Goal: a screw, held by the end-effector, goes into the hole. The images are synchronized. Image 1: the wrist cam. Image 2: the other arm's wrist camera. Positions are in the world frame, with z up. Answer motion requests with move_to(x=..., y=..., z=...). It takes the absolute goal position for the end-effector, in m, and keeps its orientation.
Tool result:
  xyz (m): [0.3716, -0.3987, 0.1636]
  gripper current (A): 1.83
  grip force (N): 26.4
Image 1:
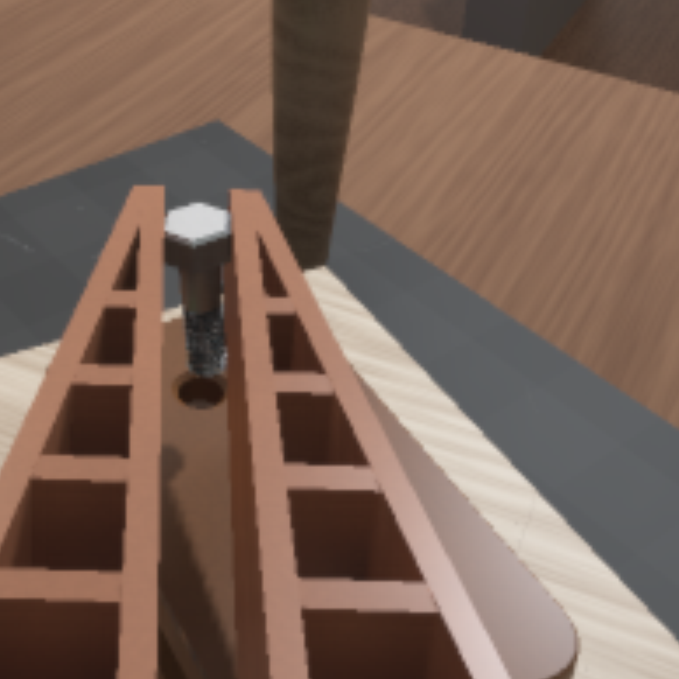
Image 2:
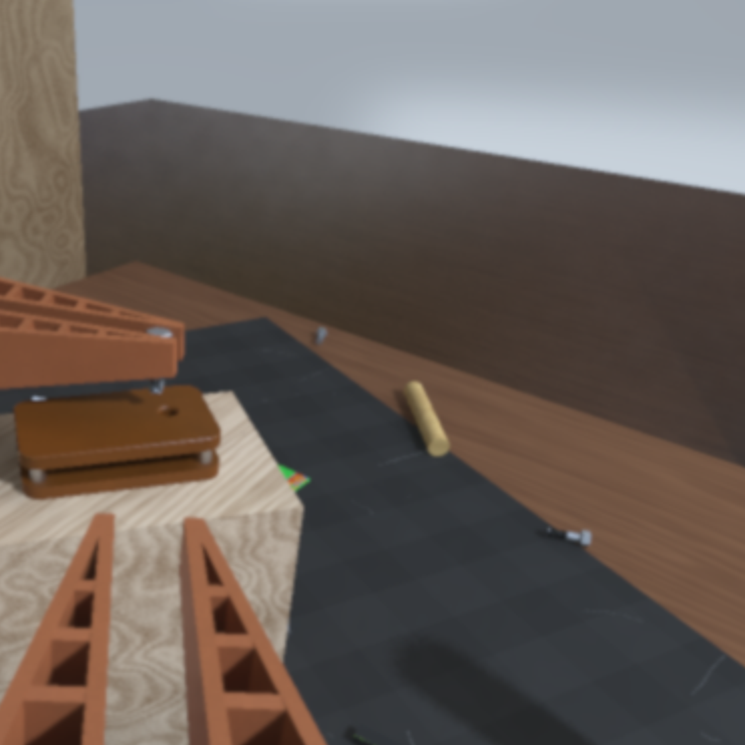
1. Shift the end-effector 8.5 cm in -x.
move_to(x=0.2866, y=-0.3987, z=0.1636)
